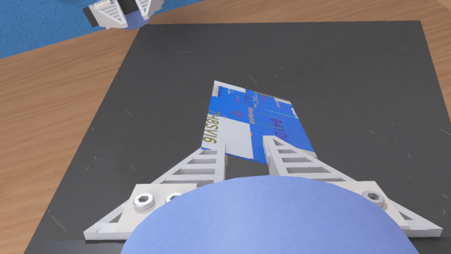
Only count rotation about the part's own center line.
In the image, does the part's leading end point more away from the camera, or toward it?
away
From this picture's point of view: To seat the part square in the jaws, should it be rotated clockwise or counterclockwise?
counterclockwise
